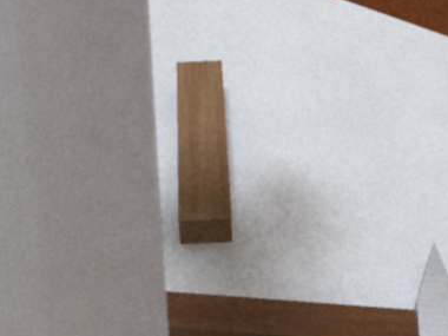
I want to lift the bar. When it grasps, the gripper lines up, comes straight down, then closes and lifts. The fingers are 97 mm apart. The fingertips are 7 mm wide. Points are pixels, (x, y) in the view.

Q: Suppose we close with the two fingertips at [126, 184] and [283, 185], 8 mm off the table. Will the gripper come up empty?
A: No
